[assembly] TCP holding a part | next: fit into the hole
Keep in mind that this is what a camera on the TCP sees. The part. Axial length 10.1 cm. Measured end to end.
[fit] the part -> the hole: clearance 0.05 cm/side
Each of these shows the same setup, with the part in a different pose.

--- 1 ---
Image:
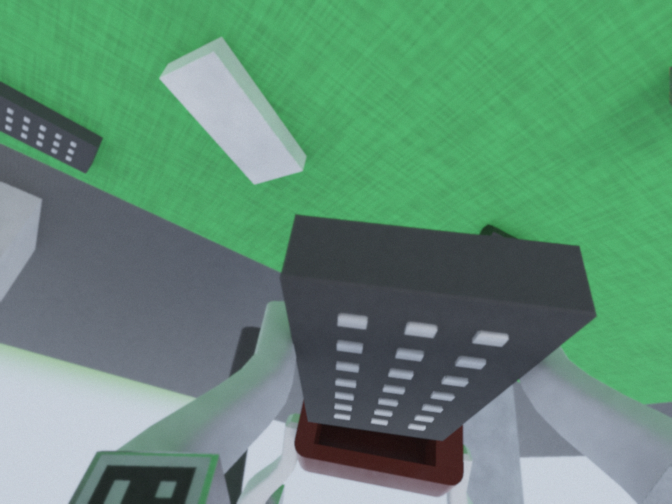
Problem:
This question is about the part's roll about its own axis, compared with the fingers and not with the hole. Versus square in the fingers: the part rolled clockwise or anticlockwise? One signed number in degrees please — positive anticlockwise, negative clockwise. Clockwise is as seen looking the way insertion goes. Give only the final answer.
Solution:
-6

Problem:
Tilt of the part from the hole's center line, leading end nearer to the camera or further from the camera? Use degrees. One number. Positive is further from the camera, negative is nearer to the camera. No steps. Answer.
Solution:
4

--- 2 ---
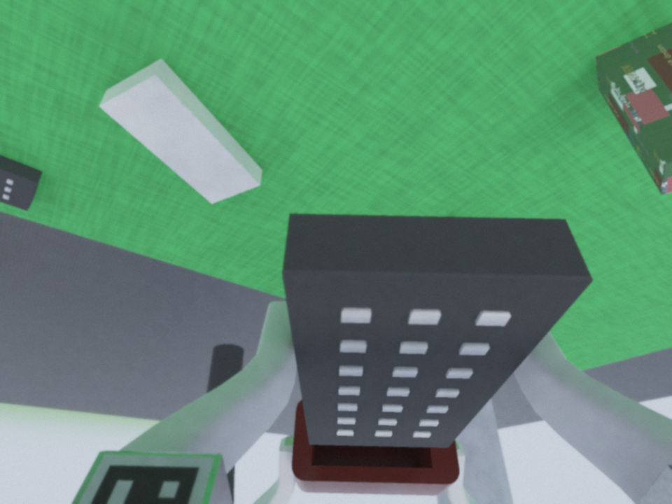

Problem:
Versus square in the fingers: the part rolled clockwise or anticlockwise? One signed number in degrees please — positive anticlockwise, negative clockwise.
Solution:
0

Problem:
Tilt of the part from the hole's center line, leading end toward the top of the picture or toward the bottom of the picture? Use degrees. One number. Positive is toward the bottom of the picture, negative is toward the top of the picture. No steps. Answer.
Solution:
0

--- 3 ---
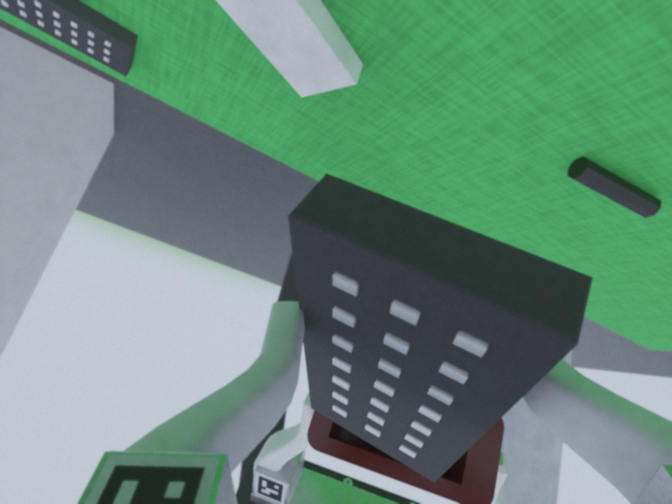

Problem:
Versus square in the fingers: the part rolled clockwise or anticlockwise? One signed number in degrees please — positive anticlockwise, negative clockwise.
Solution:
-29

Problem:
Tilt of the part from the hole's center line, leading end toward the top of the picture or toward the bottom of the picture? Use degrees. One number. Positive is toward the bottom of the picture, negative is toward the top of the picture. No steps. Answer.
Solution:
14
